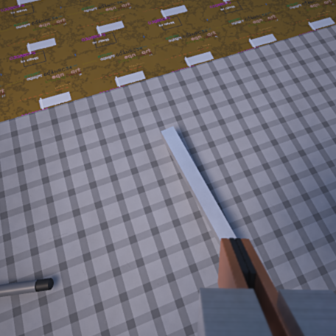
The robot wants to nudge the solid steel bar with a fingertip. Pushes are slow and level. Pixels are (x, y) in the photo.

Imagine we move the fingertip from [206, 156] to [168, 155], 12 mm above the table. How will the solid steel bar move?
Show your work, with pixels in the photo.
In the photo, it goes mostly left.
The center of mass is at [201, 193].
The push's line passes above the center of mass.
Pushing left, above the center of mass, turns it counterclockwise.
Answer: It slides, and turns counterclockwise by about 20° (seen from above).
